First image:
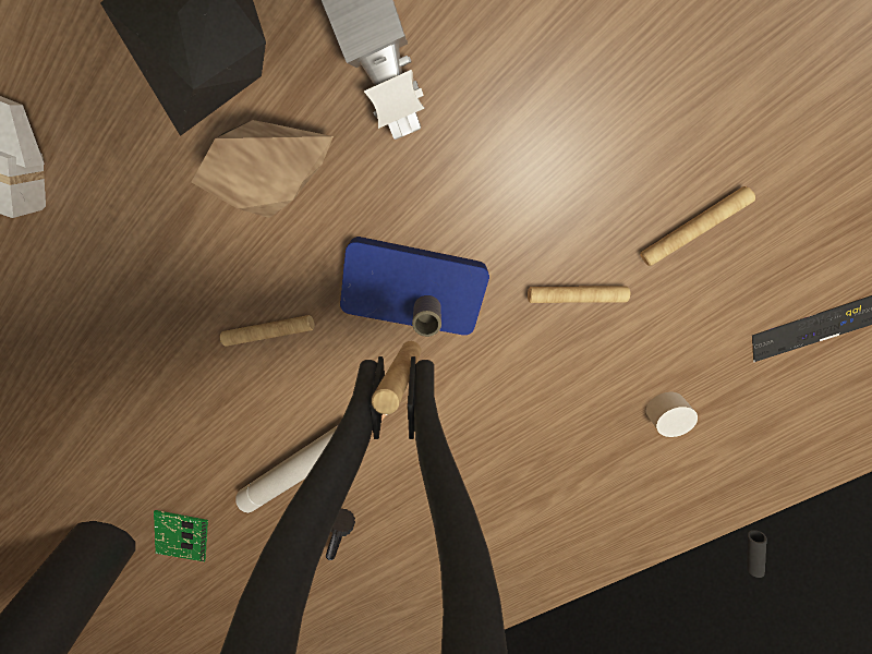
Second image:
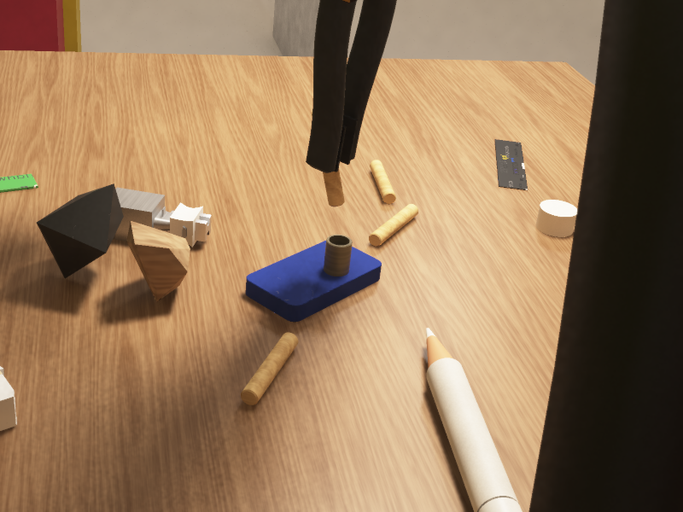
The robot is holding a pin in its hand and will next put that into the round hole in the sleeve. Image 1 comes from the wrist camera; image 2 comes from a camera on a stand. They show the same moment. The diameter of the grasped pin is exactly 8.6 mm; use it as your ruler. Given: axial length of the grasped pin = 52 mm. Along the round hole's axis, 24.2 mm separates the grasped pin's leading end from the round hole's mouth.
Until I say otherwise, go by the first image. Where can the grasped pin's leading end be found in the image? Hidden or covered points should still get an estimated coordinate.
(411, 350)
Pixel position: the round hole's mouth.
(426, 324)
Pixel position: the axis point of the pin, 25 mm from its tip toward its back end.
(400, 371)
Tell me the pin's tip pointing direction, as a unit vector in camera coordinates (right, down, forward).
[0.10, -0.28, 0.96]
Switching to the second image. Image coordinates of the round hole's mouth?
(339, 240)
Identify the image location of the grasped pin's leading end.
(336, 203)
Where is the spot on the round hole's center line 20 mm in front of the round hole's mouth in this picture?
(342, 207)
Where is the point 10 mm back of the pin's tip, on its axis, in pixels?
(333, 186)
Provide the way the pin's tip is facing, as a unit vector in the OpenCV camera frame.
[0.16, 0.88, 0.46]
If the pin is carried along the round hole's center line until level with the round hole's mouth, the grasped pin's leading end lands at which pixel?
(332, 244)
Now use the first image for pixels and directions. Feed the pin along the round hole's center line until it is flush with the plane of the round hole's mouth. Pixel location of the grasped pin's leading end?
(414, 323)
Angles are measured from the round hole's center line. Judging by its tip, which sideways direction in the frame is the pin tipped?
Right
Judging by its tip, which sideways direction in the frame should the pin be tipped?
Left
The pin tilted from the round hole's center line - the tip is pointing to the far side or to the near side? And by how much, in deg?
13° to the far side
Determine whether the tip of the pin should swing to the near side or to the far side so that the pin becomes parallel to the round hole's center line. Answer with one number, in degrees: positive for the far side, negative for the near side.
-13
